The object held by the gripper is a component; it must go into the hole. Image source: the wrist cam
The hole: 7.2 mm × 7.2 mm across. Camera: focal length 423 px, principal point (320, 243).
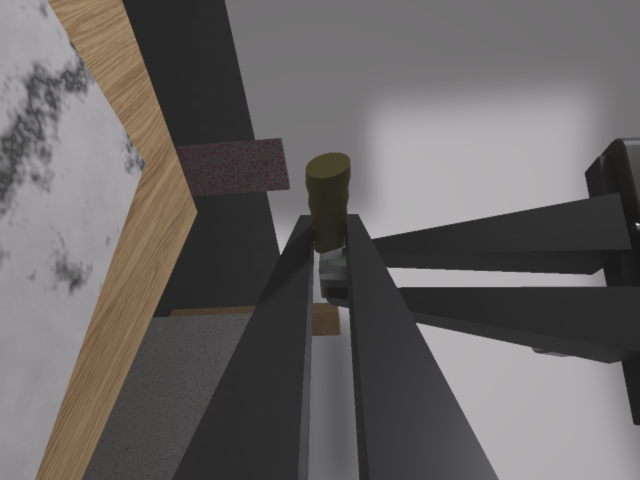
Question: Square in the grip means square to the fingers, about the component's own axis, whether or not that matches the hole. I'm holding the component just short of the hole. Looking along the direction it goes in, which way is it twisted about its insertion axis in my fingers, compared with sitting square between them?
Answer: Counterclockwise
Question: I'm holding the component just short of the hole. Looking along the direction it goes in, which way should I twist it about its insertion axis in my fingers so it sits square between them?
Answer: Clockwise
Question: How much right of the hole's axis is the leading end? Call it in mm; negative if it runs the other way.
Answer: -3.1
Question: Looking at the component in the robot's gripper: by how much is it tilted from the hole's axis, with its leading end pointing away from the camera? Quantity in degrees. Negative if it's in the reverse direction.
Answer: 2.1
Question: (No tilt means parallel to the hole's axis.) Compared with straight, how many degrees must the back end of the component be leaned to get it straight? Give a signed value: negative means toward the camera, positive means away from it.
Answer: +2.1°
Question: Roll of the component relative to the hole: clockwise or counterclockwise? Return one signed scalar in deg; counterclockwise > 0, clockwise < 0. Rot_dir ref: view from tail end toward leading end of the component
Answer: 20.5
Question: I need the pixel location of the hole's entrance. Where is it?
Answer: (338, 256)
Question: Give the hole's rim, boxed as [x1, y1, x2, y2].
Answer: [328, 247, 348, 266]
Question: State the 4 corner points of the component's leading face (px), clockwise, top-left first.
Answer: (318, 244), (335, 238), (341, 255), (323, 261)
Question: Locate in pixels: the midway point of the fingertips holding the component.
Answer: (329, 229)
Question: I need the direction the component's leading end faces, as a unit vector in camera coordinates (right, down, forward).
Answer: [0.03, 0.33, 0.94]
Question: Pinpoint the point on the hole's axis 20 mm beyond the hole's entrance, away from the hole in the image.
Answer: (338, 236)
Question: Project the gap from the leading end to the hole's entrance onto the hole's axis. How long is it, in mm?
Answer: 7.0 mm
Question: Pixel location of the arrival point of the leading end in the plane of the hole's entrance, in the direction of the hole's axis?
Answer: (329, 256)
